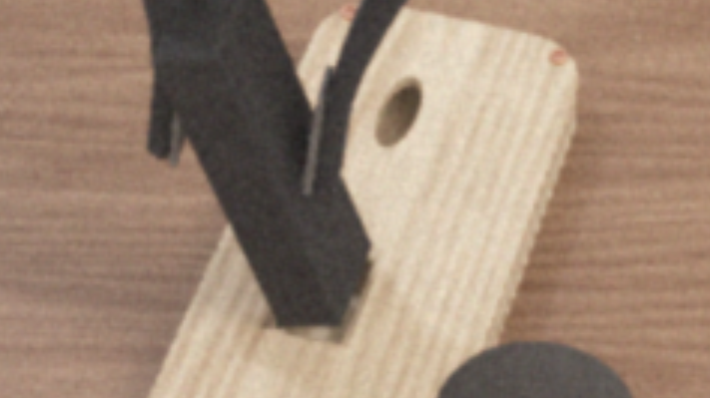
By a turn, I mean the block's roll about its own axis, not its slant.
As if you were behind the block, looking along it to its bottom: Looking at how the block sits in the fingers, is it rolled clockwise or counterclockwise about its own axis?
clockwise
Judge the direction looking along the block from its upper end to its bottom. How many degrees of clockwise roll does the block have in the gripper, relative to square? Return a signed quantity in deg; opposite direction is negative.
7.2
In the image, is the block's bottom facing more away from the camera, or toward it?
away
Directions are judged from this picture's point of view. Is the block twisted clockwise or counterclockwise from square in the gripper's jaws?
clockwise
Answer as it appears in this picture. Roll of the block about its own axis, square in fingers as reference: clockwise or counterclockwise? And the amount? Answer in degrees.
clockwise, 7.2°
